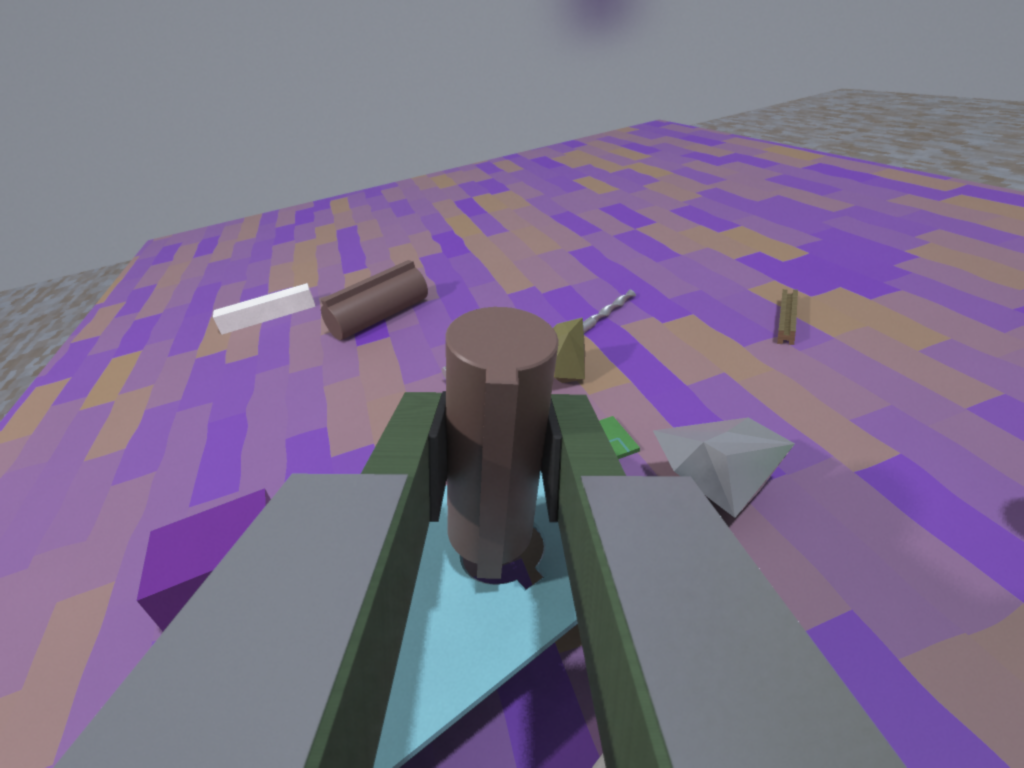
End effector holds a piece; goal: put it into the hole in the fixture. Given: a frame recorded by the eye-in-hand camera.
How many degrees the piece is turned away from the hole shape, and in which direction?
35° clockwise

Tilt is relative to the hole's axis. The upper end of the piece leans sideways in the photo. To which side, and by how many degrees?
Right, 12°

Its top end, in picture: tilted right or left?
right

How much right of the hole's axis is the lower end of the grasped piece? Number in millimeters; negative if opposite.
-2.1

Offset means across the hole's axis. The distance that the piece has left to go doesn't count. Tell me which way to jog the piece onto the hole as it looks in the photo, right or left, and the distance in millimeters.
Right, 2.1 millimeters

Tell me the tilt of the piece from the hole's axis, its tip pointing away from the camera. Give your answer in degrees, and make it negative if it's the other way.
+8

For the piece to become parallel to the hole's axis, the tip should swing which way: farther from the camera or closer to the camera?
Closer

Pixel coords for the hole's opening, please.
(502,547)

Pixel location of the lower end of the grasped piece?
(490,529)

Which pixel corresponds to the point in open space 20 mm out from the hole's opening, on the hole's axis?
(489,498)

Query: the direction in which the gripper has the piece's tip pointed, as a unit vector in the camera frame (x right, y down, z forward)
[-0.08, 0.78, 0.62]

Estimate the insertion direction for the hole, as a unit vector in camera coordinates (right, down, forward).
[0.15, 0.83, 0.54]

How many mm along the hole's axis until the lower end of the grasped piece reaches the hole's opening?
8.8 mm

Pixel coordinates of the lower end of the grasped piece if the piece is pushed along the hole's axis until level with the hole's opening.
(495,550)

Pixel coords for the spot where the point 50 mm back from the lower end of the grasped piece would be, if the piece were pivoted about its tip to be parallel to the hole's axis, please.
(449,381)
